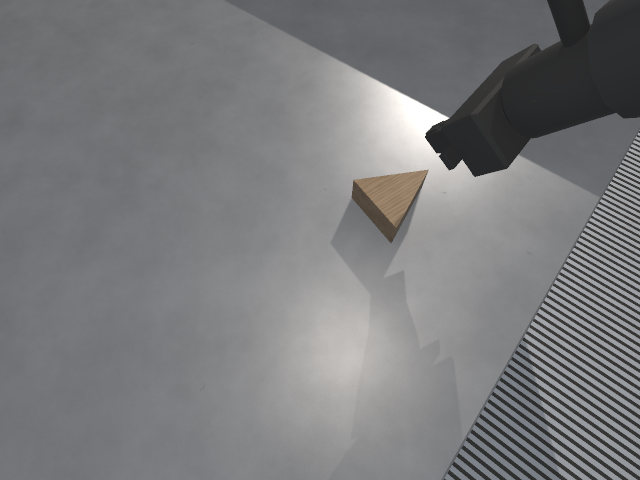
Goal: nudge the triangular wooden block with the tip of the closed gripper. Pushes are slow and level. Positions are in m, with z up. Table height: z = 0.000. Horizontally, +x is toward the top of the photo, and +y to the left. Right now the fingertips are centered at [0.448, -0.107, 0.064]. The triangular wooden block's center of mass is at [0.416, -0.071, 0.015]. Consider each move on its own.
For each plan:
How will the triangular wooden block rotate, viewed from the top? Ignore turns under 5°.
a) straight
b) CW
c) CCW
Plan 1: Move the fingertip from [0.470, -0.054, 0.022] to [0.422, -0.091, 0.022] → b
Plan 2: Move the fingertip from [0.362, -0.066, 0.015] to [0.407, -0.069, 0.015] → c
